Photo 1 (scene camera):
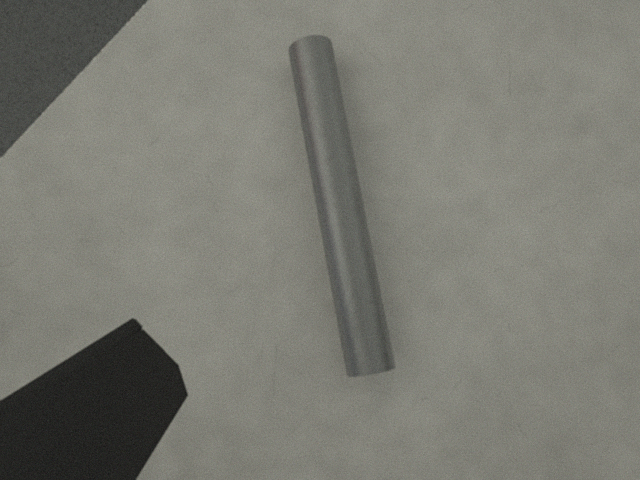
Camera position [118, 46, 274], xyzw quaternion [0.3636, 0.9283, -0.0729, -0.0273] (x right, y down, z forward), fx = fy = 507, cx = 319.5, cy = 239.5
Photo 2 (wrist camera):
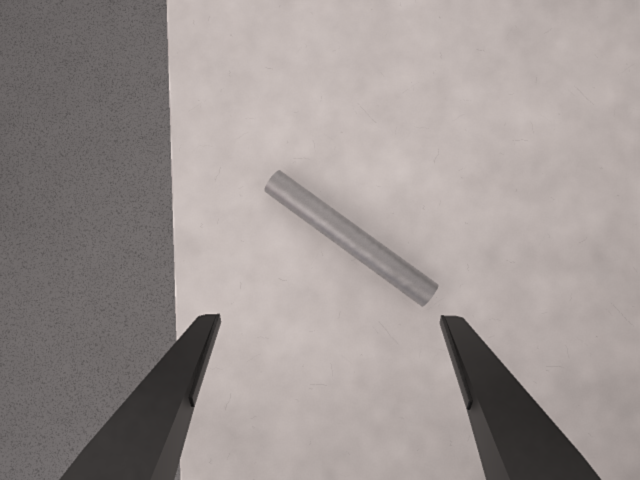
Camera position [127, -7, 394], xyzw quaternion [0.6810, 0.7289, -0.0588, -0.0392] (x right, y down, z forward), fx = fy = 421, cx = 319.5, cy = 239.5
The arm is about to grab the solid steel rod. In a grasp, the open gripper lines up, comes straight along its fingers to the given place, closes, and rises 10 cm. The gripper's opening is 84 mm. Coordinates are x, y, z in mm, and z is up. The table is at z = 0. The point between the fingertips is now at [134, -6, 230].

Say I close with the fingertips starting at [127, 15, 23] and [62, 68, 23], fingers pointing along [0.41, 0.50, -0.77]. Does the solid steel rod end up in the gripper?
No
